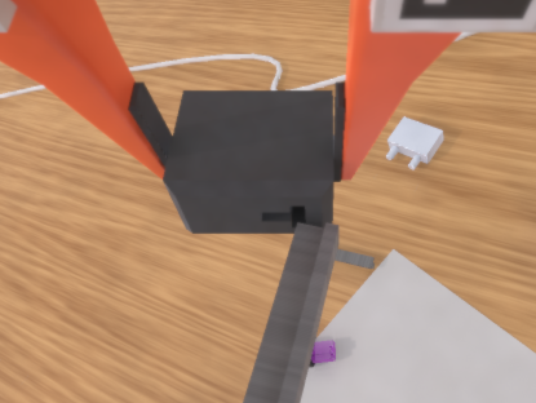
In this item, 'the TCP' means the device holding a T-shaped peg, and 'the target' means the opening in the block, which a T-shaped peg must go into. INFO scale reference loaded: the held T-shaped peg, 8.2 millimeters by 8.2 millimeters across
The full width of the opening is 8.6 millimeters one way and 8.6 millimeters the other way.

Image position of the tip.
(318, 230)
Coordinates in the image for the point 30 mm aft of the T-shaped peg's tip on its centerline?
(273, 395)
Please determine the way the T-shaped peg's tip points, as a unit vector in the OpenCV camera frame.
[0.24, -0.79, 0.56]
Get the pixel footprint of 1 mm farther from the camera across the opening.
2.5
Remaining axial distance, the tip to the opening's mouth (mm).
1.6 mm
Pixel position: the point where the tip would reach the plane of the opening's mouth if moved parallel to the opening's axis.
(318, 223)
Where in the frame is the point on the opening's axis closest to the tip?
(282, 224)
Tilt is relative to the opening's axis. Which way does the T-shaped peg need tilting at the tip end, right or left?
Left
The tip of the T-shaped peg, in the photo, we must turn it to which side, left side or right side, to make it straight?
left
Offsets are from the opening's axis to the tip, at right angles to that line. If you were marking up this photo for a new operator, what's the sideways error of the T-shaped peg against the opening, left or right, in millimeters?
Right, 6.9 mm
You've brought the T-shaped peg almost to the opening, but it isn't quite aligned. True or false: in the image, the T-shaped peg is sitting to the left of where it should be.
False
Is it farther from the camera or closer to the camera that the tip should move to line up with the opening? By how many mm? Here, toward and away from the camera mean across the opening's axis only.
Closer, 2.2 mm
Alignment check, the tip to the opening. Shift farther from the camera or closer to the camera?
Closer
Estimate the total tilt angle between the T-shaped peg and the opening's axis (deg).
13.7 degrees
